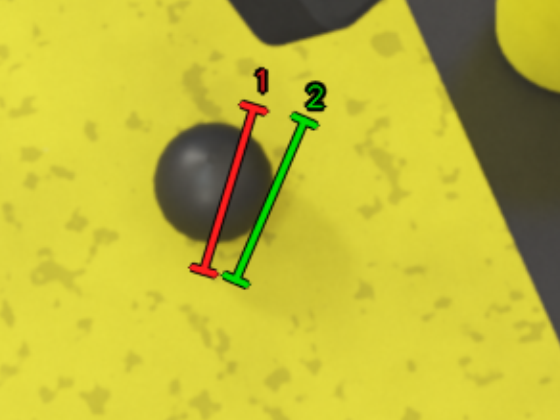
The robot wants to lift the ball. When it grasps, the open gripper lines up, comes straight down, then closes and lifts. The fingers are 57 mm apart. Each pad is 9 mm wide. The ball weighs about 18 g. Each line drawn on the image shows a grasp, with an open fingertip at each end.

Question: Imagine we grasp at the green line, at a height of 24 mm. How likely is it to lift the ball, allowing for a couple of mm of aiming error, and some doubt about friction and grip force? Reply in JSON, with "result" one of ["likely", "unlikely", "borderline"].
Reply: {"result": "unlikely"}
